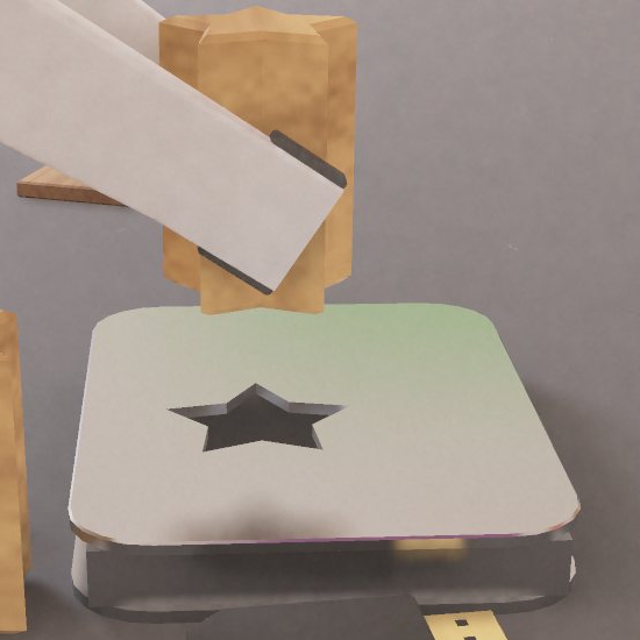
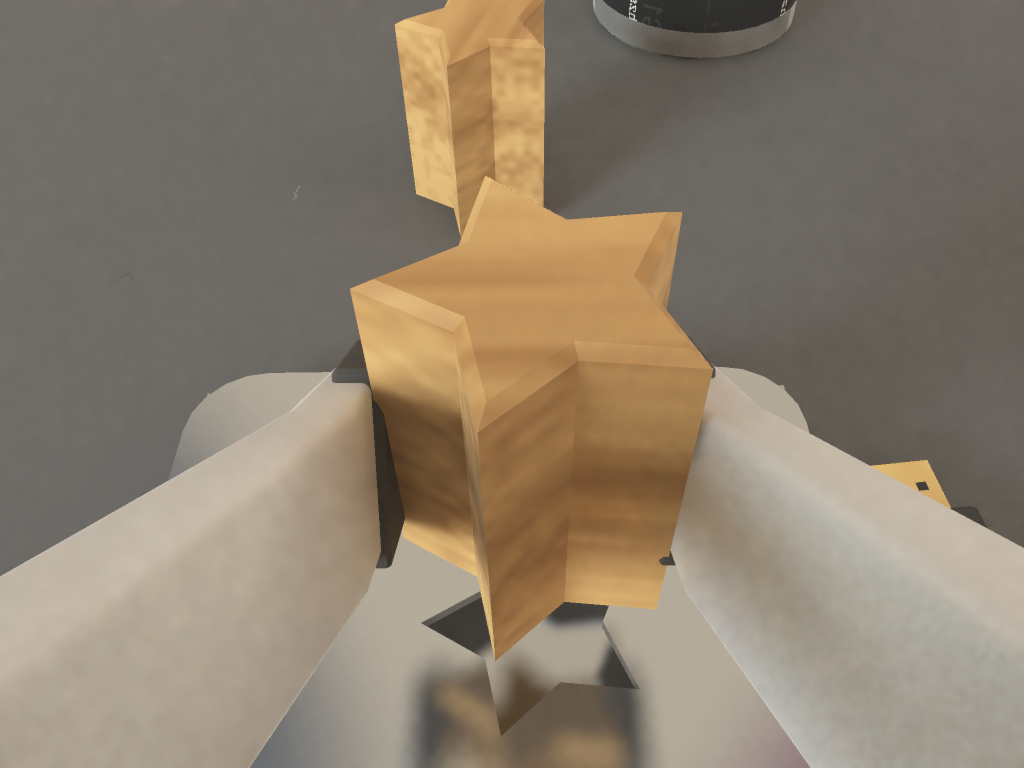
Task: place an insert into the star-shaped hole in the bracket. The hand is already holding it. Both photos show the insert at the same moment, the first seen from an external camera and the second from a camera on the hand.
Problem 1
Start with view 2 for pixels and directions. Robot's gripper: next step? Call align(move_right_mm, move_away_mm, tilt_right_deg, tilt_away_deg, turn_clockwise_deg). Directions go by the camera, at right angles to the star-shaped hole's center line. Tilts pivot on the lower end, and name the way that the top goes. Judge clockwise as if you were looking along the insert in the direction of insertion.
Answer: align(0.0, 0.0, 0, 0, 0)
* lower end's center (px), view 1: [259, 291]
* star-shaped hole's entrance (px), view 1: [259, 419]
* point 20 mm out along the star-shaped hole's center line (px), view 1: [259, 316]
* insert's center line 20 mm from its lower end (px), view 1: [259, 183]
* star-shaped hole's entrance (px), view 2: [538, 621]
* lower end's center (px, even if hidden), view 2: [538, 541]
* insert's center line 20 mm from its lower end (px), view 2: [539, 454]
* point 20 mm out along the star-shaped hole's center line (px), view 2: [538, 558]
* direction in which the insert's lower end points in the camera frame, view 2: [0.02, 0.65, 0.76]
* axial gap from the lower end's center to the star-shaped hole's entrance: 25 mm
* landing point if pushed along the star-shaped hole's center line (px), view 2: [537, 621]
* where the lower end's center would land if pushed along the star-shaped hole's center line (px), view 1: [259, 418]
